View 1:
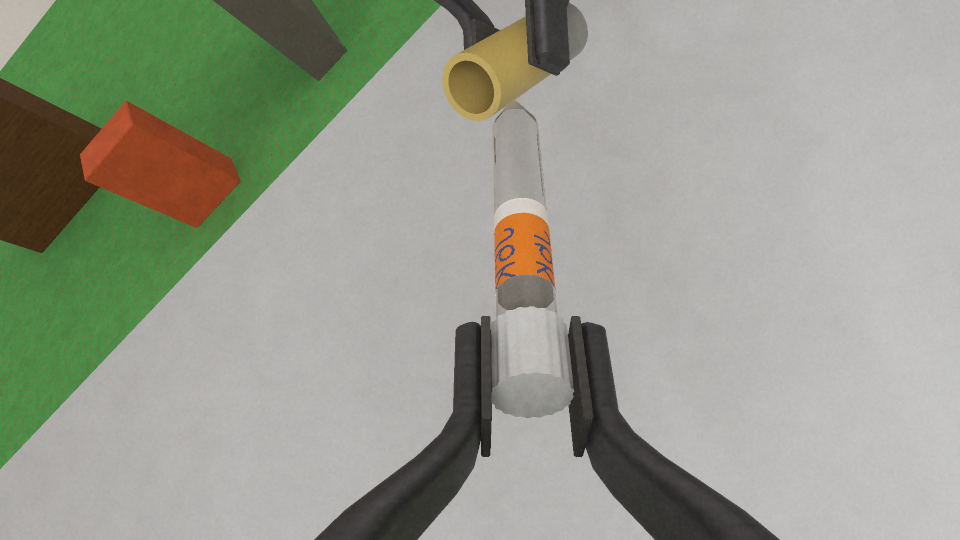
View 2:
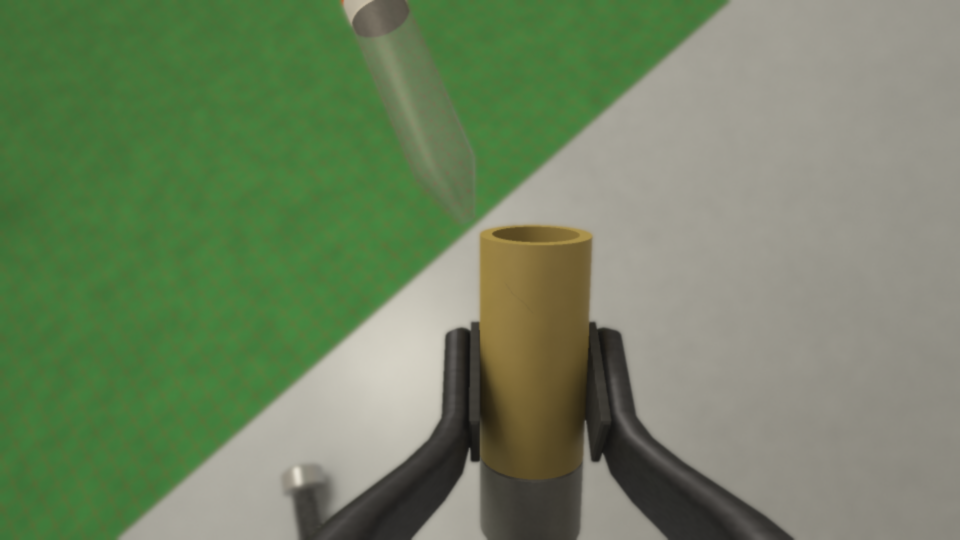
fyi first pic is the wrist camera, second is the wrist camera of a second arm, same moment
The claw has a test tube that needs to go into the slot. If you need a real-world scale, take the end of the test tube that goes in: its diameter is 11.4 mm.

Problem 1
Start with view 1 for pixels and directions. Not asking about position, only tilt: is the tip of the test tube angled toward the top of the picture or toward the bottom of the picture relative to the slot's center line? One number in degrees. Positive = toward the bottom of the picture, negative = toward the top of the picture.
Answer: -27

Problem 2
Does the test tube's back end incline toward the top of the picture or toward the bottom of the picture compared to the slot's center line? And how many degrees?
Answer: down, 27 degrees

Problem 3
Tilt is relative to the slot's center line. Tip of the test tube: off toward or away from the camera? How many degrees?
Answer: Away, 20°

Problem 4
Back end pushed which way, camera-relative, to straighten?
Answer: Away from the camera.

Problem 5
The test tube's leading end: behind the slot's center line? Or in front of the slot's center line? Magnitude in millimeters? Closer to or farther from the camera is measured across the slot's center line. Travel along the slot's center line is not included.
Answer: in front, 9.7 mm

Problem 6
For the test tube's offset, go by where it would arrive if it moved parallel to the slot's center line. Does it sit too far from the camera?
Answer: No.

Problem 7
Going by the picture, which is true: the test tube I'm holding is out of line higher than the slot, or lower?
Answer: lower

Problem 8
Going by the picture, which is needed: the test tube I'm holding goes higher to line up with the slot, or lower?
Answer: higher
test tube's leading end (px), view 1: (513, 105)
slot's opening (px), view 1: (470, 87)
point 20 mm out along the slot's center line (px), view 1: (427, 115)
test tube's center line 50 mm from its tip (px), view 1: (522, 241)
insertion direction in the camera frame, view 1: [0.53, -0.52, 0.67]
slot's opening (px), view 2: (535, 233)
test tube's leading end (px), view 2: (467, 220)
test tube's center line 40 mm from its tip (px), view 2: (386, 30)
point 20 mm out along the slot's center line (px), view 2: (538, 109)
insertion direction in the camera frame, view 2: [0.00, 0.97, 0.23]
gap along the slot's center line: 0.9 mm
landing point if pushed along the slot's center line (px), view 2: (467, 226)
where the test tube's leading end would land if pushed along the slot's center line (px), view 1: (515, 104)

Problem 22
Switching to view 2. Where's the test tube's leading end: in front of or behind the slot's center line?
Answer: behind
